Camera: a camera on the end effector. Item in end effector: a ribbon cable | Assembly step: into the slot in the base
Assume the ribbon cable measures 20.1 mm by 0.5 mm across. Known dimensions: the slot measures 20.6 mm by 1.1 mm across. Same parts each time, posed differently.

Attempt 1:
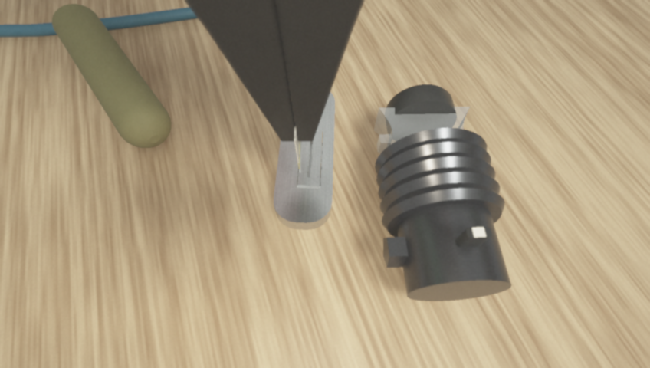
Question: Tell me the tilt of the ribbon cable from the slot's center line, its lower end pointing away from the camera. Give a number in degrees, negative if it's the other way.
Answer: 9
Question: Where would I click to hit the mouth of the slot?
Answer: [310, 156]
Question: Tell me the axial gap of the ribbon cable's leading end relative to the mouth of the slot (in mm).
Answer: 10.4

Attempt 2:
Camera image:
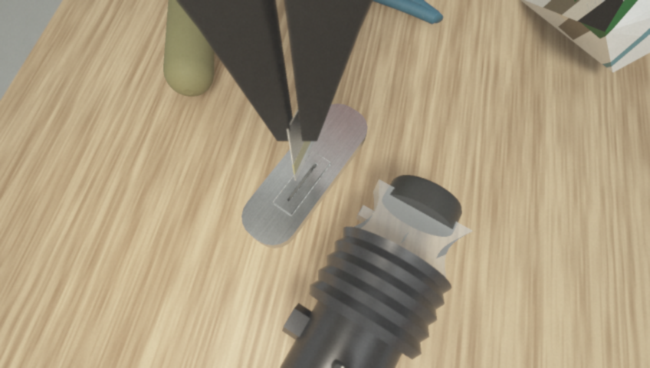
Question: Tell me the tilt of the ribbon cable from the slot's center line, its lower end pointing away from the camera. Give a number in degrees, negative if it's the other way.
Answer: -16
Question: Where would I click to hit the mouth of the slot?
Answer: [302, 181]
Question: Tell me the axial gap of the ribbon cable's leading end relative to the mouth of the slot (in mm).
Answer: 11.6

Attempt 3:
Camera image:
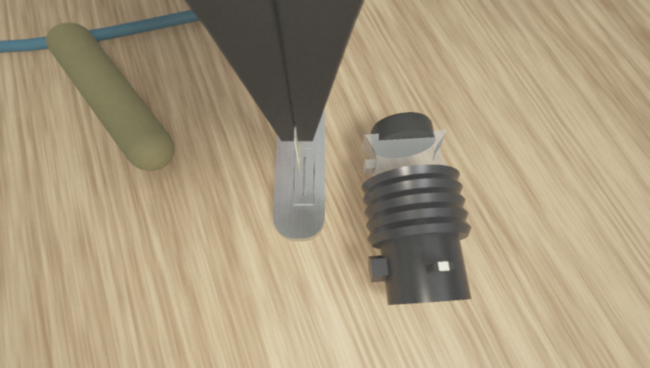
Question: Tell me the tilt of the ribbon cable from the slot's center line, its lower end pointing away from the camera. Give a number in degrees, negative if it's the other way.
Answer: 0
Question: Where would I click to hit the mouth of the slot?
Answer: [304, 175]
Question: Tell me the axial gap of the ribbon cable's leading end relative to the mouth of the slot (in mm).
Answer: 29.1

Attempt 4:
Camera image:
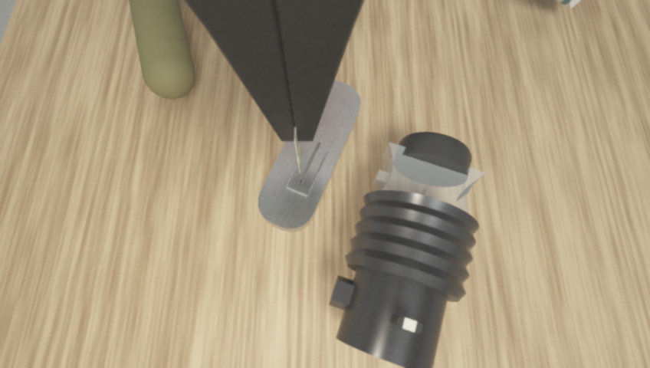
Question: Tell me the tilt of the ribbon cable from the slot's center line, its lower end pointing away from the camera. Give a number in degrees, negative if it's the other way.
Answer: -1
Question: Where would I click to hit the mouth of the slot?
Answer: [310, 161]
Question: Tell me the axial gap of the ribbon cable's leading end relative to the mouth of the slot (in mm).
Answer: 8.9

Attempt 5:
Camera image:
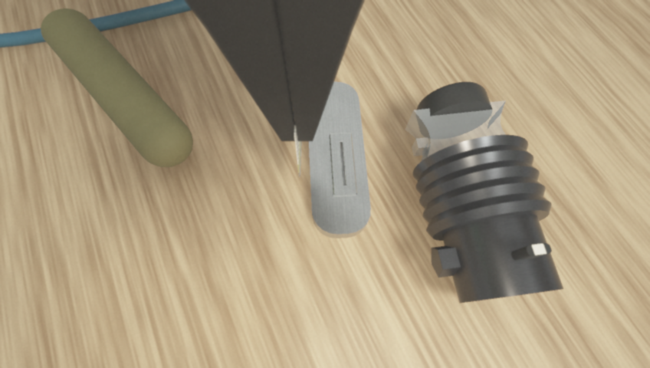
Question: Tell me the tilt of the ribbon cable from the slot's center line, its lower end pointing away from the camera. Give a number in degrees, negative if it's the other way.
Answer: -6
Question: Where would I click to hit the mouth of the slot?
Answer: [342, 162]
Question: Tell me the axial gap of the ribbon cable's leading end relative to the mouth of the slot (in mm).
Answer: 8.4

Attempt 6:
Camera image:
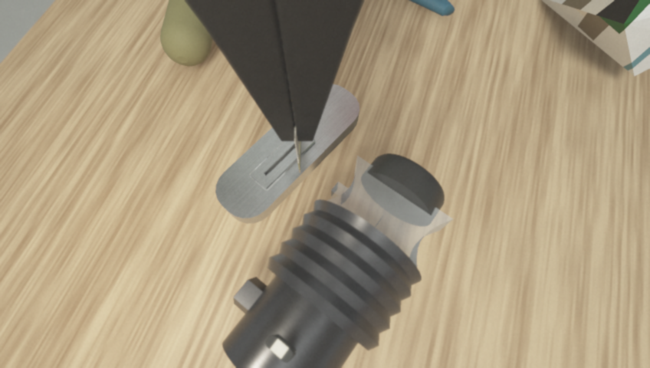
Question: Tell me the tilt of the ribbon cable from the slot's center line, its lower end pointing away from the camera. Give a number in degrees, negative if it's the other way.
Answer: 3
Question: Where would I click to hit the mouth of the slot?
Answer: [282, 157]
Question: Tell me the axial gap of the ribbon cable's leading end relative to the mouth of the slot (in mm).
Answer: 1.6

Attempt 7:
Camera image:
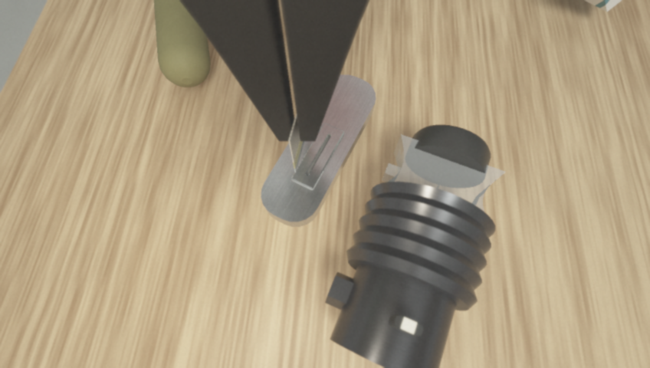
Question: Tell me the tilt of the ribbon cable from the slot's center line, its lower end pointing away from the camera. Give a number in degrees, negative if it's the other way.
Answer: 2
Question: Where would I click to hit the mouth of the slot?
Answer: [318, 154]
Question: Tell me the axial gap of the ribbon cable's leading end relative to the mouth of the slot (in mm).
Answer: 2.4

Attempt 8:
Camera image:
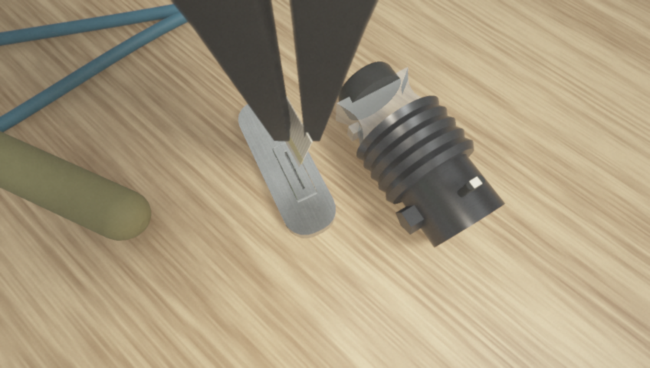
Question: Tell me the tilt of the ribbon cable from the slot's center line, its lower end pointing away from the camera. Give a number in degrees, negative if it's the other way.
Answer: 8
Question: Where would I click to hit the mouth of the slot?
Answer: [294, 169]
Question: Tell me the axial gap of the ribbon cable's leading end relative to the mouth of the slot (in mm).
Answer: 21.4
